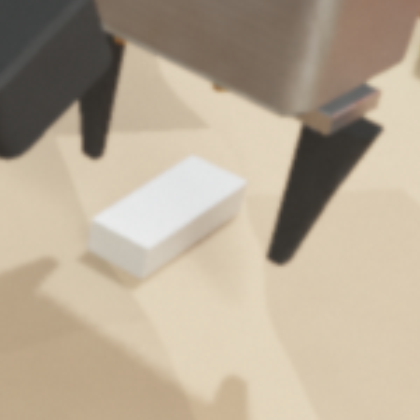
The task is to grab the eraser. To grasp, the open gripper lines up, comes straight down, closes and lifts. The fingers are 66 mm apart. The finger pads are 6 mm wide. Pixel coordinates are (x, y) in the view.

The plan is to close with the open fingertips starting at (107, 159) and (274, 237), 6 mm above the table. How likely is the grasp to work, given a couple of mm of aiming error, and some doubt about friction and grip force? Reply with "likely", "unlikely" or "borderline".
likely
